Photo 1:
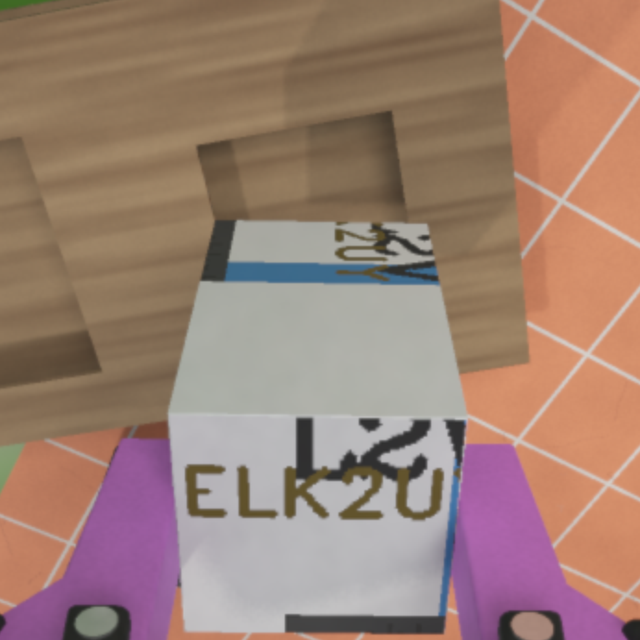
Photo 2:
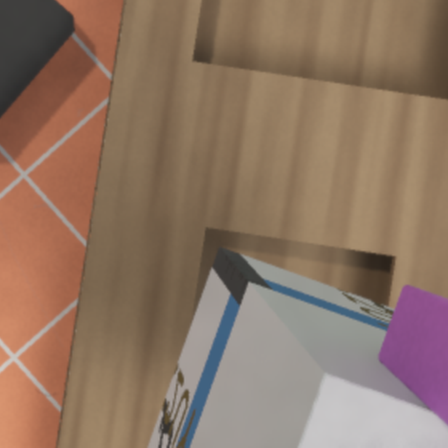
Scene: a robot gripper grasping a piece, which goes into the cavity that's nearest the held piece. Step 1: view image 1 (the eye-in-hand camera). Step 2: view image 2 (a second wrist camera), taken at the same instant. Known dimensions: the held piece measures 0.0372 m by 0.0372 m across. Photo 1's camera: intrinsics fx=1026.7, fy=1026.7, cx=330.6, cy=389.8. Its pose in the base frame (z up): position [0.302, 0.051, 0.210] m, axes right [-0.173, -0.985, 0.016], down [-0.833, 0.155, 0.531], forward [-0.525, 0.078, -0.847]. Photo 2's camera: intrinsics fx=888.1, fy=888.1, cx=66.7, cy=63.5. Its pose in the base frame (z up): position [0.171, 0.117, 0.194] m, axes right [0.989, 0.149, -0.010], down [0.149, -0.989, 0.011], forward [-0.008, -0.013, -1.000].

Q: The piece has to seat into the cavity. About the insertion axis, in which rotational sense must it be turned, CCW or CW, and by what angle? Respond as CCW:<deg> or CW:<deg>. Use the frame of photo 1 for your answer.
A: CCW:11
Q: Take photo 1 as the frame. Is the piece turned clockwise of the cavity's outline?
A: Yes.
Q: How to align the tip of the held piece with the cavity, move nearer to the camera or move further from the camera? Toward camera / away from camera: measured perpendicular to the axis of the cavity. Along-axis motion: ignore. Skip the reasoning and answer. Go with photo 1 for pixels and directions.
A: Nearer
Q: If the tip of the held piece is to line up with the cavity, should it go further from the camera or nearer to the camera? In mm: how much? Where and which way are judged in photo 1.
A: Nearer, 7 mm
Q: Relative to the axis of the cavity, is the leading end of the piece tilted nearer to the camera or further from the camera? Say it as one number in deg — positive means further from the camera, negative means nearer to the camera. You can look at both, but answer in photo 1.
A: 0
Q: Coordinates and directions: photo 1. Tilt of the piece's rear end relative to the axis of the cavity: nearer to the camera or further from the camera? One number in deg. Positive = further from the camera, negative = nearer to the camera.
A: 0
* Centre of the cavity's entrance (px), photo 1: [311, 220]
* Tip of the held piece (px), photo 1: [319, 315]
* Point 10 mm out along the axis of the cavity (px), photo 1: [311, 239]
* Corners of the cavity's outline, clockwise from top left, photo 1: [195, 145], [391, 110], [417, 288], [239, 318]
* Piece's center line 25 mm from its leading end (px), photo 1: [318, 386]
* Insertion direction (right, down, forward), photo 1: [-0.02, -0.53, 0.85]
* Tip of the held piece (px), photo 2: [285, 385]
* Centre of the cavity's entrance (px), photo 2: [286, 336]
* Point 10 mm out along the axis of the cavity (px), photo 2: [298, 352]
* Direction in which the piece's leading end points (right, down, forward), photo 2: [0.00, 0.00, 1.00]
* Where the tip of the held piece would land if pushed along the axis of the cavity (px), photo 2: [251, 332]
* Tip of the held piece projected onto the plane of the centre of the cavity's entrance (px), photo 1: [318, 250]
